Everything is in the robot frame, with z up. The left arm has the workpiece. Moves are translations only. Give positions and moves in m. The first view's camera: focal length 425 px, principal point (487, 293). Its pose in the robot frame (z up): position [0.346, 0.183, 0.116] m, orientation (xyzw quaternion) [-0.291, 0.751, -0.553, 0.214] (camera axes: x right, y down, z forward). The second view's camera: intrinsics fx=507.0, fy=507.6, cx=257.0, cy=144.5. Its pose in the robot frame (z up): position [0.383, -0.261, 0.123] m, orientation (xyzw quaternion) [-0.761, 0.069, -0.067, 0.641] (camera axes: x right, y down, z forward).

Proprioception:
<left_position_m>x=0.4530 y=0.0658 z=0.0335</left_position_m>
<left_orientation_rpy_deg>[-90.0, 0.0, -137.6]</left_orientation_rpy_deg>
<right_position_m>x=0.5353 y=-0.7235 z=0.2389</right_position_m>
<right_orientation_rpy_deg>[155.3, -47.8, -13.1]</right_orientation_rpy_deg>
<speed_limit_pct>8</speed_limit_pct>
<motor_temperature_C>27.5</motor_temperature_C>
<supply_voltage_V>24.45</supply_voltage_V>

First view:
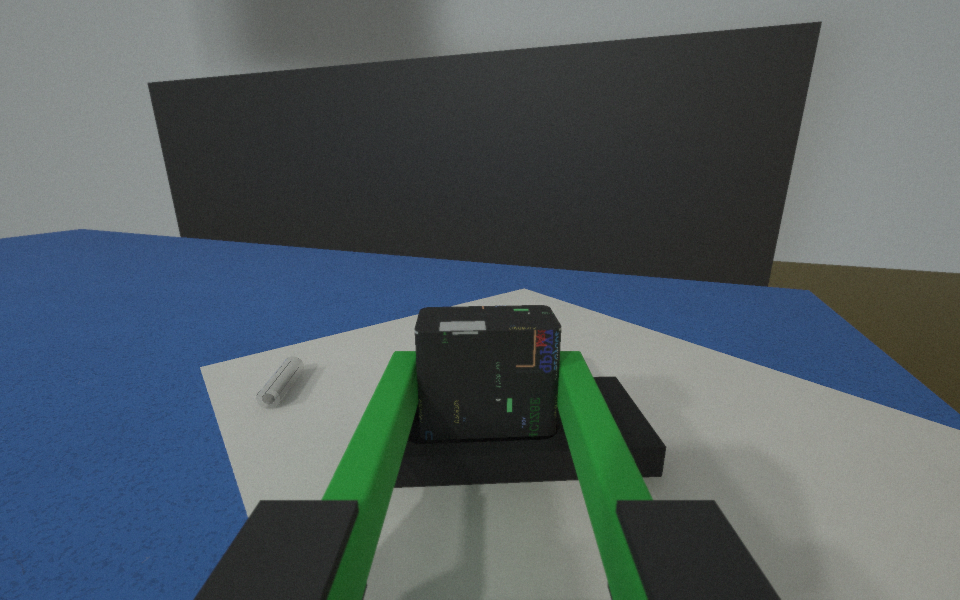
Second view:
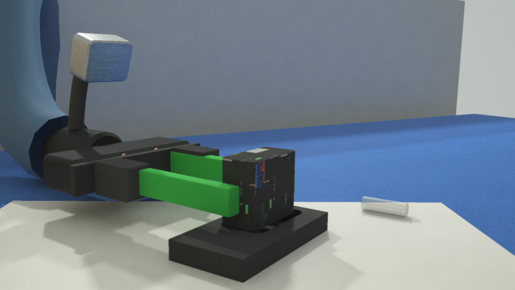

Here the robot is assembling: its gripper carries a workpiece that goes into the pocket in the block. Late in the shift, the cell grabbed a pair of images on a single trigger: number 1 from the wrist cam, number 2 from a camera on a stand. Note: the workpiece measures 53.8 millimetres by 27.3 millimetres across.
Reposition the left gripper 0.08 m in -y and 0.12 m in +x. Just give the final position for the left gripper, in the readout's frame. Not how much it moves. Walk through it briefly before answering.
Now at x=0.4530 y=0.0658 z=0.0335
Move by x=0.1200 y=-0.0800 z=0.0000
x: 0.4530 + 0.1200 = 0.5730
y: 0.0658 - 0.0800 = -0.0142
z: 0.0335 + 0.0000 = 0.0335
Final answer: x=0.5730 y=-0.0142 z=0.0335
